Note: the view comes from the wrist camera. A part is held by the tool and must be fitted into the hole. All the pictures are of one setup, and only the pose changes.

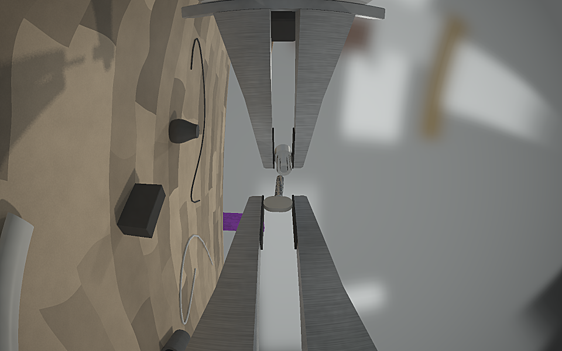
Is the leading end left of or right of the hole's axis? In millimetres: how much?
left, 2.4 mm
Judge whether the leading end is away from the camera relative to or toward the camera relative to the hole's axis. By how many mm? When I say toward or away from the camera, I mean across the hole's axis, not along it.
away, 0.7 mm
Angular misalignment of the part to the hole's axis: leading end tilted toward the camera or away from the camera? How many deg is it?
0 degrees
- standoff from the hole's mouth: 8.3 mm

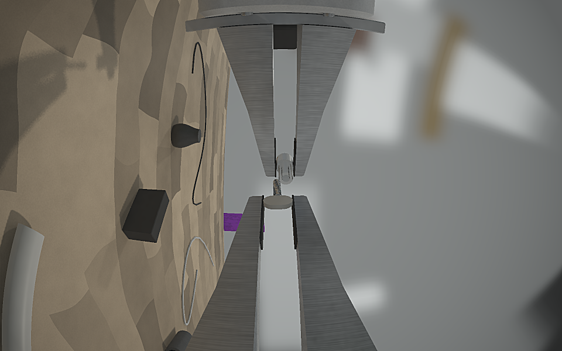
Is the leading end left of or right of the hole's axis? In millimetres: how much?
left, 5.3 mm
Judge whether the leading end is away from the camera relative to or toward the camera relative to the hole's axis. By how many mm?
toward, 4.0 mm
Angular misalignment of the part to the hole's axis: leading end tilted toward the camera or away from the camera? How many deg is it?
away, 8 degrees
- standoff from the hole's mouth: 10.0 mm

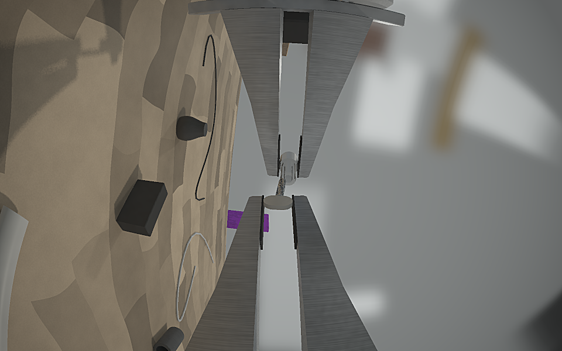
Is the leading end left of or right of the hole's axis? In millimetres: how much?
left, 2.9 mm
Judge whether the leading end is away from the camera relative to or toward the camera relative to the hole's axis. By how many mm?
away, 1.5 mm
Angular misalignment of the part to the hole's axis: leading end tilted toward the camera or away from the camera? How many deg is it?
away, 6 degrees
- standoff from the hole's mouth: 0.4 mm

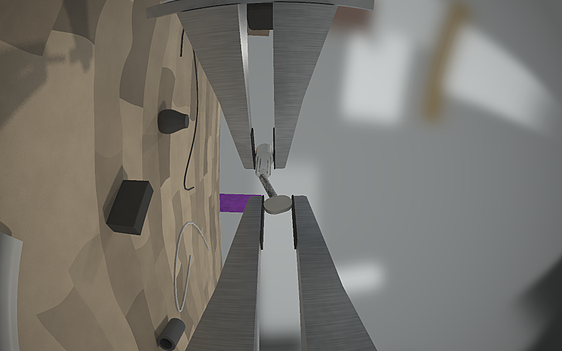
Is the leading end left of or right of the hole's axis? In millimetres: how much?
left, 0.3 mm
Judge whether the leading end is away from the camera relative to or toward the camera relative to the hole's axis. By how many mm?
toward, 0.1 mm
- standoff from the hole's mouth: 4.0 mm

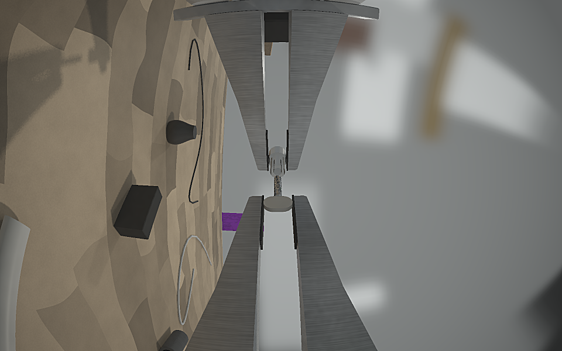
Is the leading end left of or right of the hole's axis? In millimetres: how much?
0.0 mm
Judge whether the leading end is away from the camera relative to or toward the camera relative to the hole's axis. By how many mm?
0.0 mm
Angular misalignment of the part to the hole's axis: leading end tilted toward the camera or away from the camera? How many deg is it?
0 degrees
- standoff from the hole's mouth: 7.0 mm

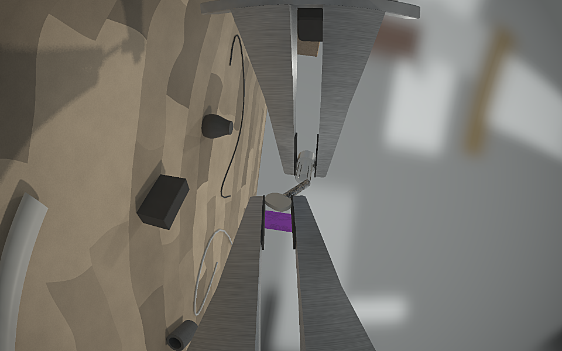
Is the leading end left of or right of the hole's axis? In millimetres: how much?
right, 3.0 mm
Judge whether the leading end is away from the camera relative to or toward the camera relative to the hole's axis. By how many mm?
away, 1.0 mm
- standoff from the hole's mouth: 2.4 mm

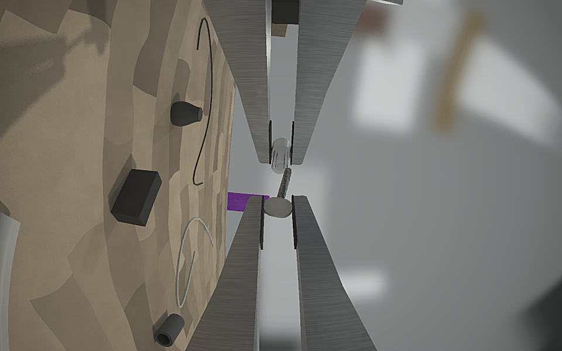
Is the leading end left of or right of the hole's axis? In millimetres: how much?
right, 4.8 mm
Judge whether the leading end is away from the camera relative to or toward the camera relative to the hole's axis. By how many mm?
away, 0.8 mm
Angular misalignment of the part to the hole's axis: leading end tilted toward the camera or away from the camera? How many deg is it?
toward, 17 degrees
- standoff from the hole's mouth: 0.8 mm

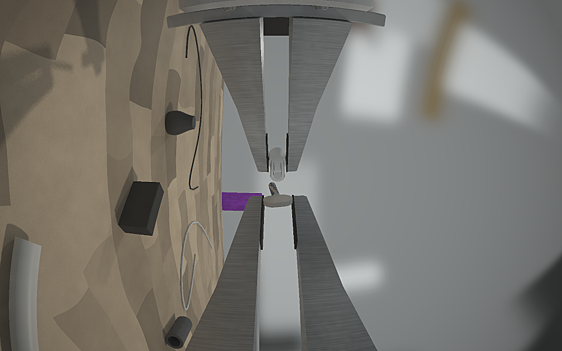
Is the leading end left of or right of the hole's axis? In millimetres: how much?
left, 3.2 mm
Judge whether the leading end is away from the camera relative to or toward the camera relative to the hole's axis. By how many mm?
away, 0.2 mm
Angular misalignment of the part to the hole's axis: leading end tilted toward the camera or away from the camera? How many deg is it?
away, 20 degrees
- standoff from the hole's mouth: 8.7 mm
